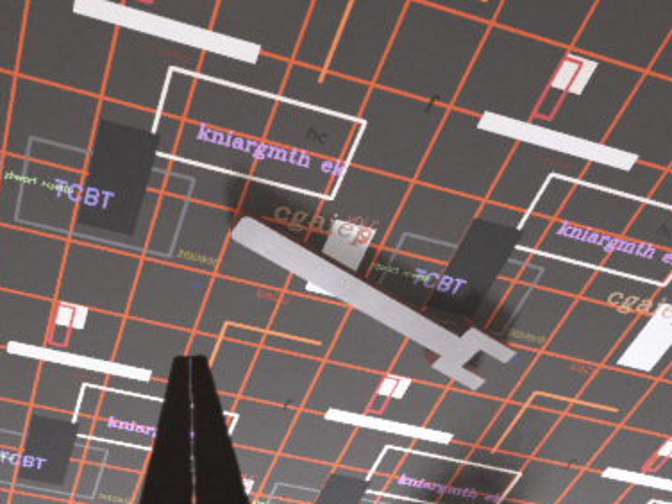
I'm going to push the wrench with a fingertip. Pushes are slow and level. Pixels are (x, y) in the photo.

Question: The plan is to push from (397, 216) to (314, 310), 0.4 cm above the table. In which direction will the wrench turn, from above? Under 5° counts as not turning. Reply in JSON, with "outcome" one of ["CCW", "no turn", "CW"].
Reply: {"outcome": "CCW"}
